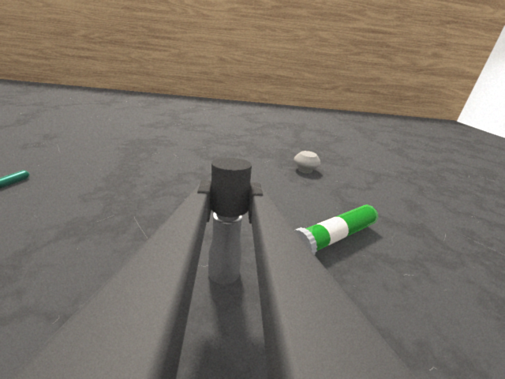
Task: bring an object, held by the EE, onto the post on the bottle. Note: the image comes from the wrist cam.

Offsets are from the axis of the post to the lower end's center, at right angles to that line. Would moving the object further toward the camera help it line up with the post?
No
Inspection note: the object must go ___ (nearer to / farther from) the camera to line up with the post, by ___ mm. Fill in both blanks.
Farther from, 5 mm
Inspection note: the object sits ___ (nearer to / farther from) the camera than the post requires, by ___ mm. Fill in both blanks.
Nearer to, 5 mm
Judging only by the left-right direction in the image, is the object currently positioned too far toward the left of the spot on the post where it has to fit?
No
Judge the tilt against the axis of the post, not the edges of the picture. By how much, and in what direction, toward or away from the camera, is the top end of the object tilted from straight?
5.8° away from the camera
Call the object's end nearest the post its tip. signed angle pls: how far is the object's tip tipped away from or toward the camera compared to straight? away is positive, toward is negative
-5.8°
